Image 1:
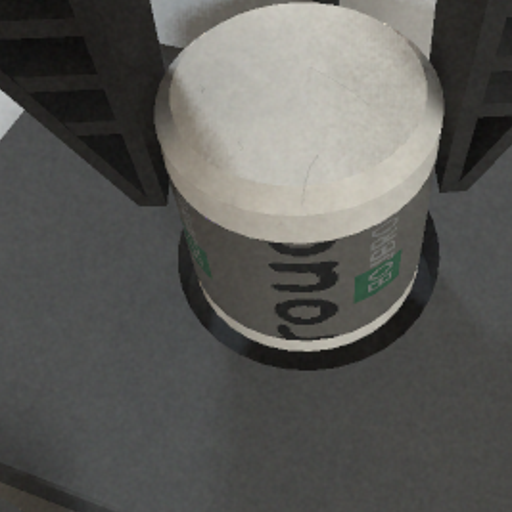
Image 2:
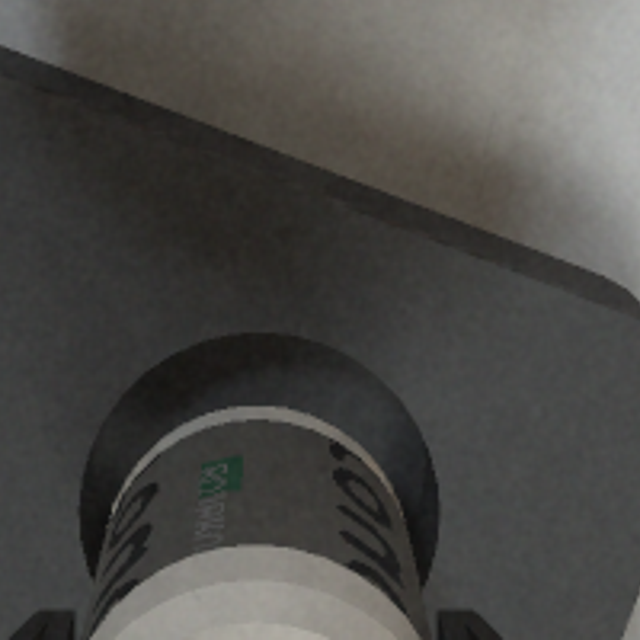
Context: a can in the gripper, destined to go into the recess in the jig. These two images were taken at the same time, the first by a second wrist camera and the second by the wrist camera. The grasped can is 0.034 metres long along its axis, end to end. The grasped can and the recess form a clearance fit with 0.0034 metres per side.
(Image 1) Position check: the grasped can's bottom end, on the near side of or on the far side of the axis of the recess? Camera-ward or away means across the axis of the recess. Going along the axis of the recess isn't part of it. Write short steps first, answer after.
Image 1: leading end at [307, 252], recess at [308, 243]
Image 2: leading end at [257, 547], recess at [259, 513]
Let g be the gap along the axis, d the offset away from image 1's camera, and s the offset to the right in image 1
s ≈ -0.2 mm
In image 1 it looks -1.1 mm out along the axis: 0.53 g + 0.85 d = -1.1
In image 2 it looks 3.2 mm out along the axis: 0.47 g - 0.88 d + 0.01 s = 3.2
Solving: g = 2.0 mm, d = -2.6 mm
=> near side

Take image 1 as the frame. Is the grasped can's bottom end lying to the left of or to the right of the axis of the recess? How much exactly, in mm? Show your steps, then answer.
Leading end at [307, 252], recess at [308, 243]
Gap along the axis ≈ 1.9 mm
Pushed straight in, it lands at [307, 259]
Its miss has a component of 1.5 px left
Scale that way ≈ 6.87 px/mm
Offset = 1.5 / 6.87 = 0.2 mm
=> 0.2 mm left

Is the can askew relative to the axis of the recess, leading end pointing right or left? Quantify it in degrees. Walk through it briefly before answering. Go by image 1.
Leading end at [307, 252]
30 mm back along its center line: [299, 109]
If it were straight, that would be at [300, 109]
The difference has a component of 1.4 px left
At about 9.03 px/mm, that's 1.4 / 9.03 = 0.2 mm
Its tail end leans asin(0.2 / 30) = 0° that way
=> 0 deg
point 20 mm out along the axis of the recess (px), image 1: [304, 158]
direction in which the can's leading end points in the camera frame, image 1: [0.02, 0.66, 0.75]
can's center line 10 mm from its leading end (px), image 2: [256, 606]
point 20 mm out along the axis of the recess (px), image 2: [260, 634]
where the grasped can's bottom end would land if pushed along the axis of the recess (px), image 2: [257, 537]
